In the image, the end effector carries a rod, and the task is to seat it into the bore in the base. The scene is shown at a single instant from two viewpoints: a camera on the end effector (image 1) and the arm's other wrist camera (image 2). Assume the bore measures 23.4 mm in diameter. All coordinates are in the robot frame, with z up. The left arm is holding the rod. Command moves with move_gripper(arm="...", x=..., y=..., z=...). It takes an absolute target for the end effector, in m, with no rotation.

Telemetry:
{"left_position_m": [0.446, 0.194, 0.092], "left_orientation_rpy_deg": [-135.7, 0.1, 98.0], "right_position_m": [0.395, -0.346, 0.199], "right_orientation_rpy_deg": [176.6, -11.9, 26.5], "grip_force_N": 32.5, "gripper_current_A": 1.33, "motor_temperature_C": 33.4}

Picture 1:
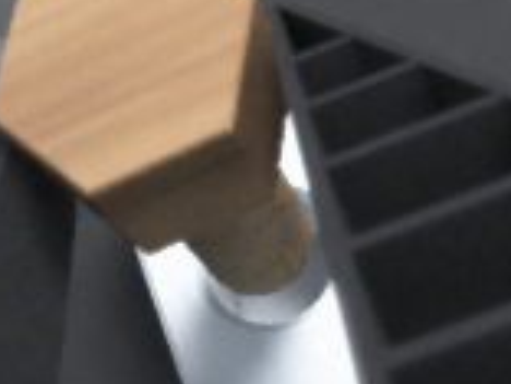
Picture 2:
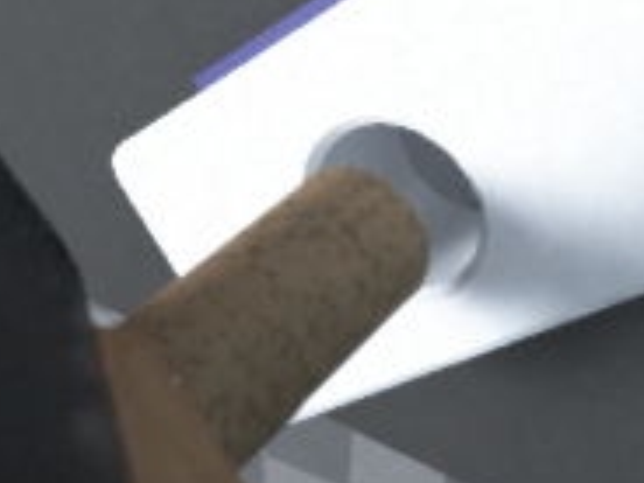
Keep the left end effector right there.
move_gripper(arm="left", x=0.446, y=0.194, z=0.092)
